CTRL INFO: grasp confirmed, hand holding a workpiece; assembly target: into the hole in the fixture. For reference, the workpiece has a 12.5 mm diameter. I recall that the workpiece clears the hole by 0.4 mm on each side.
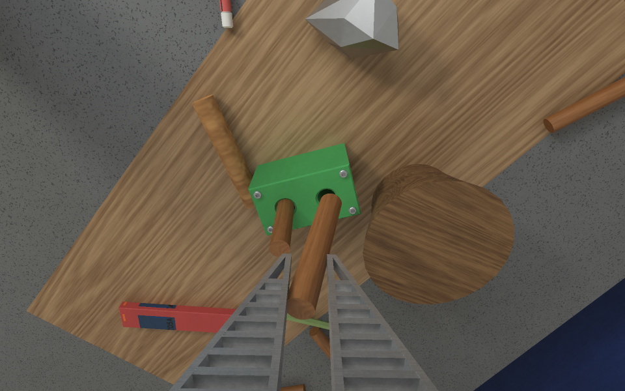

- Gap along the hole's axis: 0.0455 m
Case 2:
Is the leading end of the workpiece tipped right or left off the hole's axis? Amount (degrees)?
12 deg right
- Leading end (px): [330, 202]
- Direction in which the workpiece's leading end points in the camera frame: [0.20, -0.53, 0.82]
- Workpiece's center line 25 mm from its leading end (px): [323, 229]
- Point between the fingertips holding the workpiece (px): [309, 258]
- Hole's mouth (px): [326, 198]
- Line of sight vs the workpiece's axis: 35 deg
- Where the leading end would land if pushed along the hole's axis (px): [328, 171]
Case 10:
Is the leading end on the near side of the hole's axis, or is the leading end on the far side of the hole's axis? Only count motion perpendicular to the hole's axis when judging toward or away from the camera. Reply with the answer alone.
Near side
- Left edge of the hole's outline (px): [317, 198]
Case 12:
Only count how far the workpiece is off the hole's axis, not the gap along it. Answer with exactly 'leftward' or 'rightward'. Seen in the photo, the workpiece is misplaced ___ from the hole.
rightward
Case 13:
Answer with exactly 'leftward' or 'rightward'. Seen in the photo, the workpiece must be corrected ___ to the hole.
leftward
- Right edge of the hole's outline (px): [335, 197]
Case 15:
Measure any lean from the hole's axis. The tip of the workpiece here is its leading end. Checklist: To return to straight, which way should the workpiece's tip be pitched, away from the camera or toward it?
The tip should be pitched 5° away from the camera.
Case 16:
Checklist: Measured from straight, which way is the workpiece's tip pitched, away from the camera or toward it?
The tip is pitched 5° toward the camera.
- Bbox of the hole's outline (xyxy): [317, 190, 335, 206]
